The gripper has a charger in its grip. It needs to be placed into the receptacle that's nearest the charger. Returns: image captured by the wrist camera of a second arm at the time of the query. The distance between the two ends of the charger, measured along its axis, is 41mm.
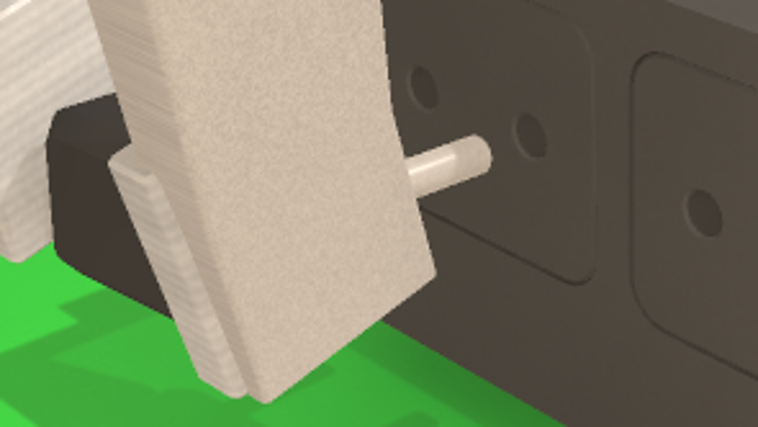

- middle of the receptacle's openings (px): x=474, y=112
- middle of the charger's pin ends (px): x=421, y=131
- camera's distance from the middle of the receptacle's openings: 26.8 cm
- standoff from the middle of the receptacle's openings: 8 mm
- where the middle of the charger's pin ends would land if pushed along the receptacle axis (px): x=474, y=111
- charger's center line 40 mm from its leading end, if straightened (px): x=124, y=244
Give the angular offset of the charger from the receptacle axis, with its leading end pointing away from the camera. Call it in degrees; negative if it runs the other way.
6
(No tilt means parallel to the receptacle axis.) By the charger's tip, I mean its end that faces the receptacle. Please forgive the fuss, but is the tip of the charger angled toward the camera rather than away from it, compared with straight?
No
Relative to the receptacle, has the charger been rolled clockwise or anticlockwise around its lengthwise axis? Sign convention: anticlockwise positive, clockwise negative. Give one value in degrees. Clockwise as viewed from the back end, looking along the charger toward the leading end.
1
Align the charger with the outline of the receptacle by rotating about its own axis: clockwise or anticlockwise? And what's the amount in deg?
clockwise, 1°
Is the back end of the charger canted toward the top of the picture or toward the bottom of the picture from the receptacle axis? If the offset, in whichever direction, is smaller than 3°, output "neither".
neither
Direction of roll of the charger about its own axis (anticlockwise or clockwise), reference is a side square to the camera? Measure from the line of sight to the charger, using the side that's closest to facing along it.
clockwise
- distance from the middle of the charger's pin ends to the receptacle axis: 0 mm
